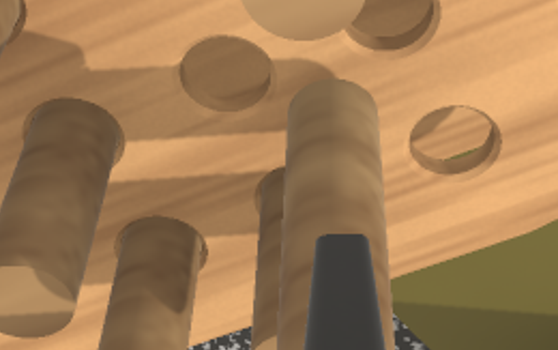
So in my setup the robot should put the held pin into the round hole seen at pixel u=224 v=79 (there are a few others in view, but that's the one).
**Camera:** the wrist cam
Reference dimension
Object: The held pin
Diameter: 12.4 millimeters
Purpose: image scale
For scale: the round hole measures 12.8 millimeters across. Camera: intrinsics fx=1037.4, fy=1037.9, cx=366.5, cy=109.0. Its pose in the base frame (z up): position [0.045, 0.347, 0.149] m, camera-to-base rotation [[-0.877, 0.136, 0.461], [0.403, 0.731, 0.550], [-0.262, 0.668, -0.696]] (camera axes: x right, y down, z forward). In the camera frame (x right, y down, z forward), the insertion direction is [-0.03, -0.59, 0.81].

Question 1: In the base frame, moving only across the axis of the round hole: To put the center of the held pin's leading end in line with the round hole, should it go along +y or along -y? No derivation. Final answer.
-y

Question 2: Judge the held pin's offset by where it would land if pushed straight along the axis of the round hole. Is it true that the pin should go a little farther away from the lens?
No

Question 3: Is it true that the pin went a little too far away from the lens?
Yes

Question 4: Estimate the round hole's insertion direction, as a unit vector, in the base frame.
[0.32, 0.00, -0.95]

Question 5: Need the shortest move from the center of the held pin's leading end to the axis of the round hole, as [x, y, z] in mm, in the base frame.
[12.0, -8.5, 4.1]

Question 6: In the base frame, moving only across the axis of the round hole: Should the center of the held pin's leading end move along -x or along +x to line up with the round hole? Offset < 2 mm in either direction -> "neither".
+x

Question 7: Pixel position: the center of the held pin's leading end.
(332, 115)

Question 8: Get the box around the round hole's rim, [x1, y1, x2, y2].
[179, 40, 270, 115]

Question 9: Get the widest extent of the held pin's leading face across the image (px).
90 px

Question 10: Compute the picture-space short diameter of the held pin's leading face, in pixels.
72 px

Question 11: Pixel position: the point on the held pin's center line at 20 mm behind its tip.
(334, 213)

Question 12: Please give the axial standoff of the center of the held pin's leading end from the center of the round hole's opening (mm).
5 mm

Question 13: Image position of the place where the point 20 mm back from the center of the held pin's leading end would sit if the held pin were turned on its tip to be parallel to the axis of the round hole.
(334, 213)

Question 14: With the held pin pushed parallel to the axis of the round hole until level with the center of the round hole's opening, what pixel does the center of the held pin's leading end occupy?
(332, 92)
